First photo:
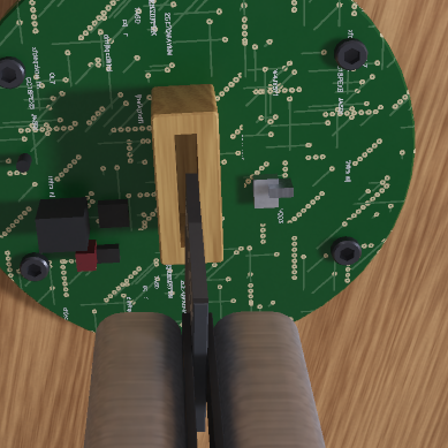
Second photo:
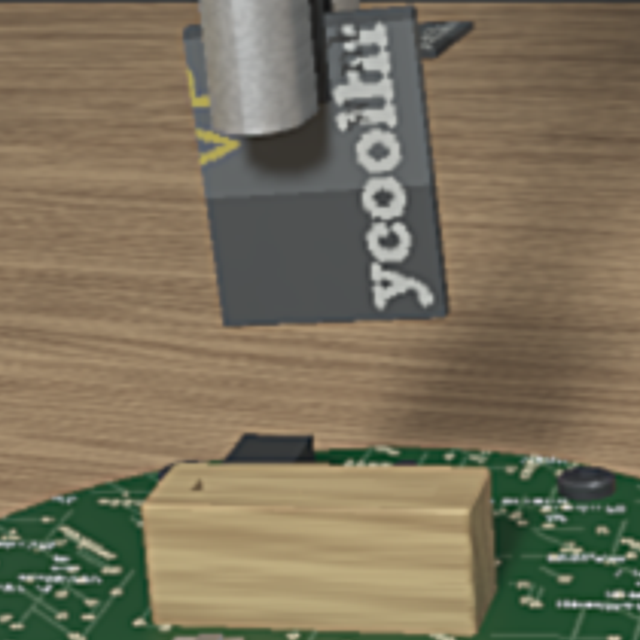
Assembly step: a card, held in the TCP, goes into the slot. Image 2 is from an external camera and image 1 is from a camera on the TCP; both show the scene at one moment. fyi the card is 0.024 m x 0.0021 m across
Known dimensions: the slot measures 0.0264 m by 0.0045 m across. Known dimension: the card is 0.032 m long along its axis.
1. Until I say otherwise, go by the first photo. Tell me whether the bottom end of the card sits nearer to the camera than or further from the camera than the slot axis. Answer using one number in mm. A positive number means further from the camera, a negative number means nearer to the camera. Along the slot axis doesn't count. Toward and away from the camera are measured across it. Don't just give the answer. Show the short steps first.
The first photo: leading end at [190, 229], slot at [188, 192]
The second photo: leading end at [335, 320], slot at [314, 485]
Let g be the gap along the axis, d the offset away from the first photo's camera, and s the offset to the right in the first photo
s ≈ 0.0 mm
In the first photo it looks 6.6 mm out along the axis: 0.53 g + 0.85 d = 6.6
In the second photo it looks 16.9 mm out along the axis: 0.94 g + 0.08 d - 0.33 s = 16.9
Solving: g = 18.3 mm, d = -3.6 mm
=> -3.6
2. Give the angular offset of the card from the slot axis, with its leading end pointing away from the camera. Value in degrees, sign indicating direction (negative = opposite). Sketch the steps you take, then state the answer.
Leading end at [190, 229]
30 mm back along its center line: [199, 360]
If it were straight, that would be at [199, 351]
The difference has a component of 8.5 px further from the camera
At about 5.59 px/mm, that's 8.5 / 5.59 = 1.5 mm
Its back end leans asin(1.5 / 30) = 3° that way, so its leading end points nearer to the camera
=> -3
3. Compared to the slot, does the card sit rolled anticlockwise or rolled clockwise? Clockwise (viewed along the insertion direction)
clockwise
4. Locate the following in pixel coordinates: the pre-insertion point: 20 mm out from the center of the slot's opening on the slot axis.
[192, 251]
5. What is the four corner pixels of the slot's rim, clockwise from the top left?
[174, 134], [196, 133], [202, 246], [180, 247]
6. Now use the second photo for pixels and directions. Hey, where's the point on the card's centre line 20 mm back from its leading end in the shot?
[311, 133]
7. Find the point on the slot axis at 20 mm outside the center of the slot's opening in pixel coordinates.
[300, 305]
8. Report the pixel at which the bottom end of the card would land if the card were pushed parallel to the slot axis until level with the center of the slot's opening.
[347, 485]
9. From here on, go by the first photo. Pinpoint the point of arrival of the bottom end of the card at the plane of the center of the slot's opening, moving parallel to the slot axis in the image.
[187, 176]
